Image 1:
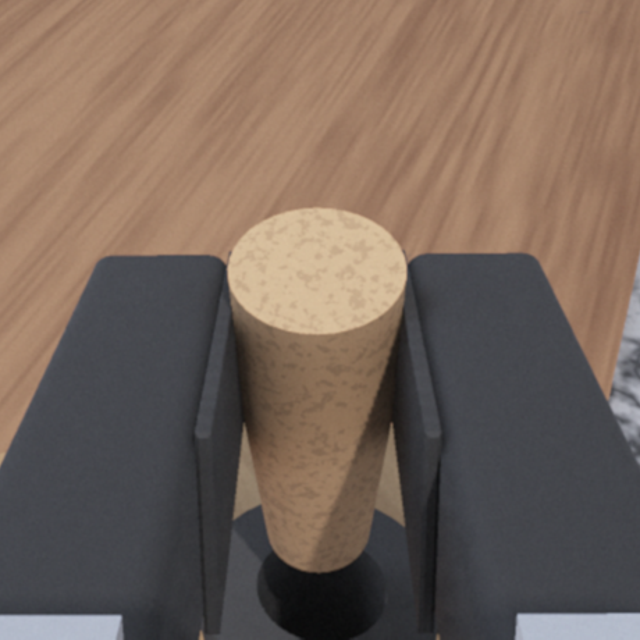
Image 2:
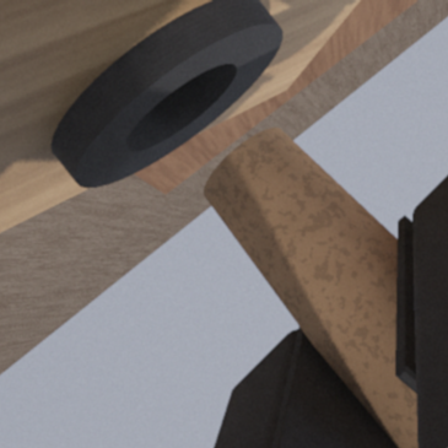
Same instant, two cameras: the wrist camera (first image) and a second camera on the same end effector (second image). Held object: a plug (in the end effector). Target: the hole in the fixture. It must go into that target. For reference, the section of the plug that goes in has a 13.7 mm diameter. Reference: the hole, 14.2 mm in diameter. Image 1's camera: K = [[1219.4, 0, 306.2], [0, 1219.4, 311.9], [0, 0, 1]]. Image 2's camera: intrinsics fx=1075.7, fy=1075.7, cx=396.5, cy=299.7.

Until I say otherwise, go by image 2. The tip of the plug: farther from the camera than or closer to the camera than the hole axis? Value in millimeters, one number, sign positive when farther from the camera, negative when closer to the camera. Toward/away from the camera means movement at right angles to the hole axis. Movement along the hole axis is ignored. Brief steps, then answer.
Image 2: tip at (243, 163), hole at (182, 108)
Image 1: tip at (318, 527), hole at (322, 586)
Let g be the gap along the axis, d the offset away from image 2's camera, and s the offset to the right in image 2
s ≈ 1.5 mm
In image 2 it looks 8.2 mm out along the axis: 0.97 g + 0.25 d = 8.2
In image 1 it looks 5.8 mm out along the axis: 0.61 g + 0.78 d + 0.15 s = 5.8
Solving: g = 8.3 mm, d = 0.7 mm
=> 0.7

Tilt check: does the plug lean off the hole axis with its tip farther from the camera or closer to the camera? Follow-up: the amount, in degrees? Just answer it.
8° farther

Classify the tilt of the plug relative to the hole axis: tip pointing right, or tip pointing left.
left
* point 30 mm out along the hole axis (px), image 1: (354, 384)
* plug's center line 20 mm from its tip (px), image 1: (317, 406)
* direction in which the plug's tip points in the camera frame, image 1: [0.01, 0.68, 0.73]
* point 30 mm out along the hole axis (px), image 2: (362, 338)
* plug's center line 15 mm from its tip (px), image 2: (338, 270)
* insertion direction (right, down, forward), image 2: [-0.62, -0.79, 0.00]
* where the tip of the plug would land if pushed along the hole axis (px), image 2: (194, 101)
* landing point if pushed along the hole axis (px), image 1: (311, 577)

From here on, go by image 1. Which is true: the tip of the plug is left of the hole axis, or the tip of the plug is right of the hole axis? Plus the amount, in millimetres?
1.3 mm left

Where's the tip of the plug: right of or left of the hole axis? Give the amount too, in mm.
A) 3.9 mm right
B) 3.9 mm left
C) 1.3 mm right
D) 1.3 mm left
D
